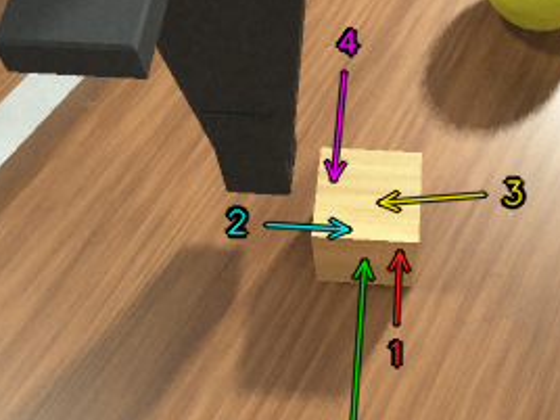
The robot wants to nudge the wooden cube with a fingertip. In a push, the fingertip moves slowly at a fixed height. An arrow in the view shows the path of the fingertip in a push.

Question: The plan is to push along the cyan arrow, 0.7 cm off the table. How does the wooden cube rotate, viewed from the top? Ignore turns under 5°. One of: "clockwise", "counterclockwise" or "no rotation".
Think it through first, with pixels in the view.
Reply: The push goes from (266, 224) to (347, 229).
In the view, it goes mostly right.
The center of mass is at (367, 218). Projected to the push's height, it's at (367, 230).
The push's line passes through the center of mass.
Pushing right, through the center of mass, slides it with almost no turn.
Answer: no rotation
